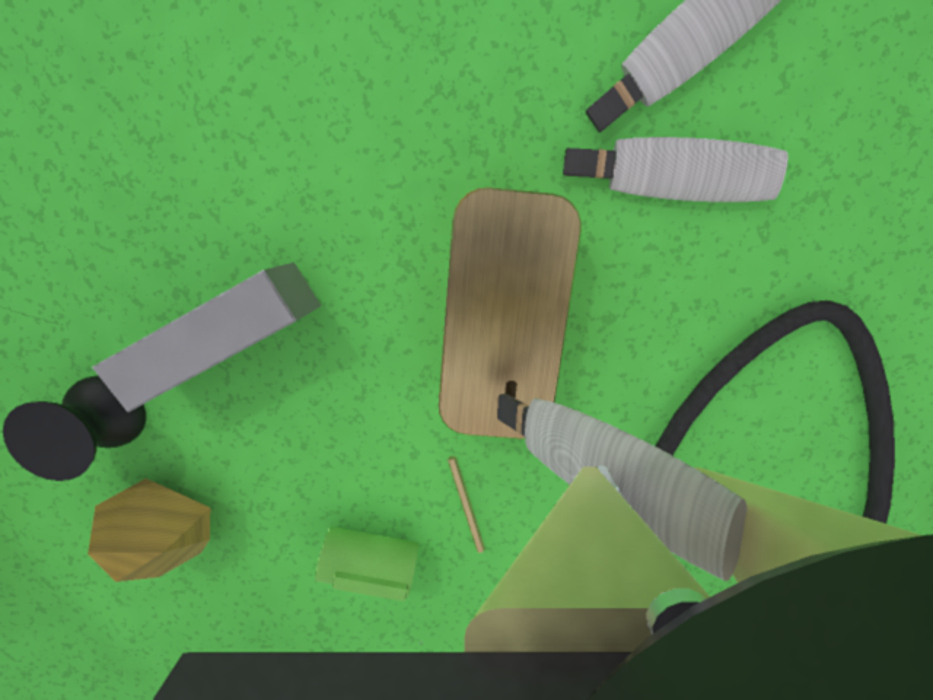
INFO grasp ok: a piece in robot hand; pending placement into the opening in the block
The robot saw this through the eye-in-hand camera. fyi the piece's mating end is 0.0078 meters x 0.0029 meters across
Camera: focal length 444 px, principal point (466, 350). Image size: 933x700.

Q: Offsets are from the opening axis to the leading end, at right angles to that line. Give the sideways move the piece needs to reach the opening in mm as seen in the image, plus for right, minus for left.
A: +3.3 mm
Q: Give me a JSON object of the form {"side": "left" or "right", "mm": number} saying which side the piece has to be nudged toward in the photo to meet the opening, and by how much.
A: {"side": "right", "mm": 3.3}
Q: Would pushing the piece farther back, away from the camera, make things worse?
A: No
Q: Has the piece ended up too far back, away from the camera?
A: No
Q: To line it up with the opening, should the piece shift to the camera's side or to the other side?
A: the other side
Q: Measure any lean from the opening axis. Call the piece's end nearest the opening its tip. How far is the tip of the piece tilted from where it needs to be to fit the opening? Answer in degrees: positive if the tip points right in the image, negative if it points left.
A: -28°
